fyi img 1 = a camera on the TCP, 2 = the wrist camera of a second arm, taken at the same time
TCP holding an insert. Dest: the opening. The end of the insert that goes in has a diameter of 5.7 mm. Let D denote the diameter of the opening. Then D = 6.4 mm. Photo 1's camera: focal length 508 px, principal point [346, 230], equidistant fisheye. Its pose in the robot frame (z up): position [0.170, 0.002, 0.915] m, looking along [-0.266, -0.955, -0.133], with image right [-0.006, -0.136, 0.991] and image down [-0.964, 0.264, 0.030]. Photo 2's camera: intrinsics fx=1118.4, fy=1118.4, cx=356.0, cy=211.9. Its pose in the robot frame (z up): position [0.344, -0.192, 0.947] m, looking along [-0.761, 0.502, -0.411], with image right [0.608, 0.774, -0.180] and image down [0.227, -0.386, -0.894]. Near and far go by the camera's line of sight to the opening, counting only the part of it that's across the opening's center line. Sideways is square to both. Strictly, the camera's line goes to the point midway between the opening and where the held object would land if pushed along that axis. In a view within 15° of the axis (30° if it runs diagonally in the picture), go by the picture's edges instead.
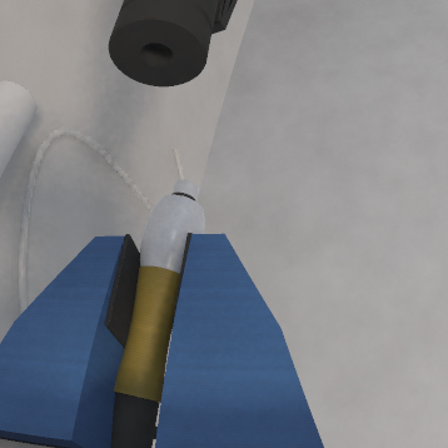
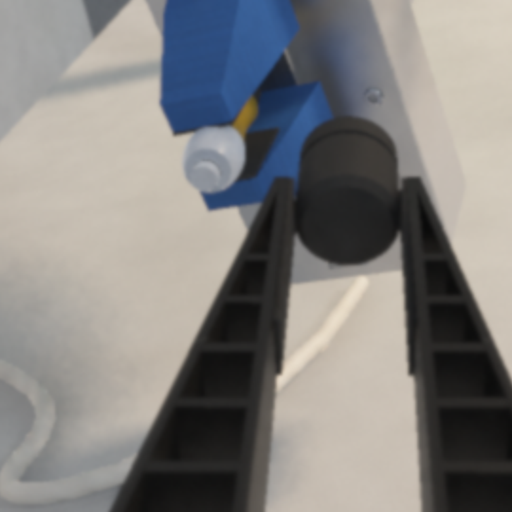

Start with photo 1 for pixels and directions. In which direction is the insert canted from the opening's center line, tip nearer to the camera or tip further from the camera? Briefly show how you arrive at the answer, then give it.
If it were straight, the insert would be seen about 61° from end-on
It's seen about 65° from end-on
Its tail end leans 65 - 61 = 4° further from the camera, so its tip points nearer to the camera
So: nearer

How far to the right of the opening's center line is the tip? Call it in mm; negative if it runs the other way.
10.9

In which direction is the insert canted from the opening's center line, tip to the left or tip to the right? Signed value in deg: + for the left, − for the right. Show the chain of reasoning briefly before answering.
Tip at [187, 185]
50 mm back along its center line: [133, 413]
If it were straight, that would be at [169, 418]
The difference has a component of 35.3 px to the left
At about 5.12 px/mm, that's 35.3 / 5.12 = 6.9 mm
Its tail end leans asin(6.9 / 50) = 8° that way, so its tip points to the right
So: -8

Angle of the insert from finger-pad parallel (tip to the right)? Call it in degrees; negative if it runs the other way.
9

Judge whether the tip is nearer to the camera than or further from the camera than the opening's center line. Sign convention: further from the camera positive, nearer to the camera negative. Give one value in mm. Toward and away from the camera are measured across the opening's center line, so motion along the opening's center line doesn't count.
29.3
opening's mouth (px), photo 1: [156, 55]
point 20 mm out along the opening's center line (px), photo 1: [135, 145]
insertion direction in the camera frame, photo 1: [-0.04, -0.91, 0.42]
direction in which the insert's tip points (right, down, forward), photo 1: [0.12, -0.91, 0.41]
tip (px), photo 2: [203, 179]
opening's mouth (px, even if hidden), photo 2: [348, 158]
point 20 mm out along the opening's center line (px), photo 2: [349, 112]
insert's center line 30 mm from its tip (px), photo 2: [225, 131]
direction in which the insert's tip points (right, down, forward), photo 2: [-0.04, 0.39, -0.92]
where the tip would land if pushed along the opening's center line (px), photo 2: [197, 204]
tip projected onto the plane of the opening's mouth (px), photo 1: [192, 149]

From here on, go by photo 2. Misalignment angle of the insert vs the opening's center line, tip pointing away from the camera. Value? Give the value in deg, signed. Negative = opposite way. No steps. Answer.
-8
